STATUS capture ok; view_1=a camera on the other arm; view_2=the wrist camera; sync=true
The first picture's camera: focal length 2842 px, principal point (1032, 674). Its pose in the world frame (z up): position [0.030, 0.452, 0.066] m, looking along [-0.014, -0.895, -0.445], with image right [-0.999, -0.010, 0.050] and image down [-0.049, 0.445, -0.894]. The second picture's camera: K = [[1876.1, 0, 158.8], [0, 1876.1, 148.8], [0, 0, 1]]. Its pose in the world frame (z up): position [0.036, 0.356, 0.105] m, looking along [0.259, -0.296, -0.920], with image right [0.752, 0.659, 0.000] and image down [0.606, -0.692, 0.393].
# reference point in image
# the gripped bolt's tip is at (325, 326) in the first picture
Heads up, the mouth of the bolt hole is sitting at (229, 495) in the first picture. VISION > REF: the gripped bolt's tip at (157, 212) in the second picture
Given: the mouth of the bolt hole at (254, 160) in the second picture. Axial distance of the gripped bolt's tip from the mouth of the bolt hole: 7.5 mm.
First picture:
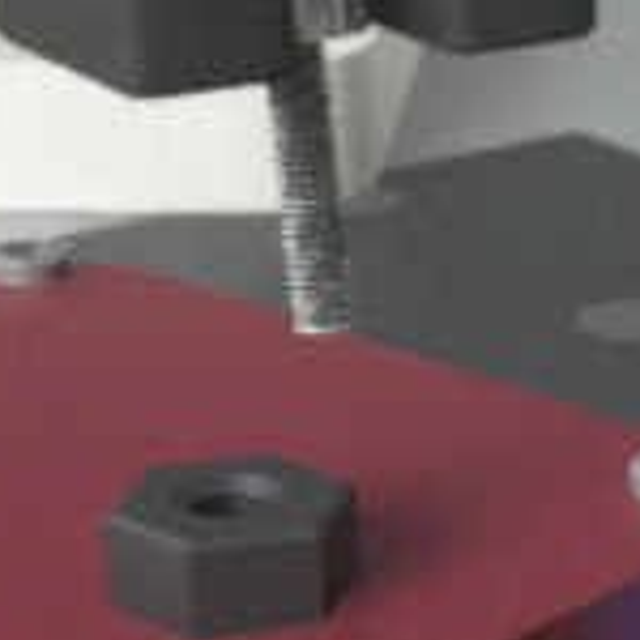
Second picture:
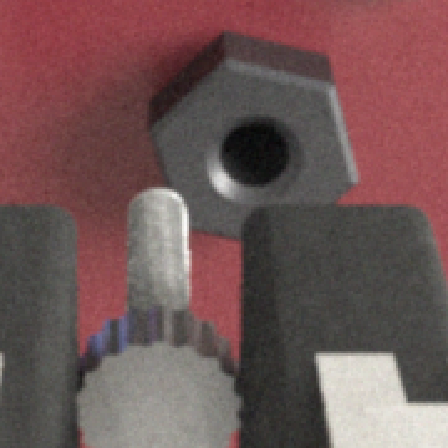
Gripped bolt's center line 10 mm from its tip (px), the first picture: (300, 113)
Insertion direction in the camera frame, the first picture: [-0.05, 0.89, 0.45]
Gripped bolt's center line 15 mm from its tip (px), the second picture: (157, 390)
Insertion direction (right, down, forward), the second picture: [0.00, -0.39, 0.92]
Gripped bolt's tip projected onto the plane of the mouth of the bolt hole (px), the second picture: (157, 153)
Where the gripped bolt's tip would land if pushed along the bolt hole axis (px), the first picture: (334, 473)
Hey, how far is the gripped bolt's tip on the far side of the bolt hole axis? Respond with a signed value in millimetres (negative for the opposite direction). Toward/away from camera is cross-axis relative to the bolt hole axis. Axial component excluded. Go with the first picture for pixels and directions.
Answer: 2
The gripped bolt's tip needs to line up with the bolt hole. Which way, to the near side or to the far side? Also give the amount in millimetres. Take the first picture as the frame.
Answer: Near side, 2 mm
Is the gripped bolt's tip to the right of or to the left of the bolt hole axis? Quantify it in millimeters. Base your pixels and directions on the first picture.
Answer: Right, 5 mm
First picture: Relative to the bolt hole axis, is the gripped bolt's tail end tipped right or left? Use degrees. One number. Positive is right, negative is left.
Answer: -2.8
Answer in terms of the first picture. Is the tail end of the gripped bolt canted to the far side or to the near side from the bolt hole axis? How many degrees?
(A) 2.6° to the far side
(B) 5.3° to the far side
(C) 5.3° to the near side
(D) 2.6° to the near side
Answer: B
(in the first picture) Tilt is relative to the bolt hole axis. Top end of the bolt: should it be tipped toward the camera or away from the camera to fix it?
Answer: toward
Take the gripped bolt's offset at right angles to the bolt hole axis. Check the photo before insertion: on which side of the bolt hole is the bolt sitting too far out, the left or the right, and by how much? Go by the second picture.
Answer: The left, 5 mm
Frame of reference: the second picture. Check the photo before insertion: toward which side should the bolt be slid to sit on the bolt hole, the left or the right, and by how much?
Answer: The right, 5 mm
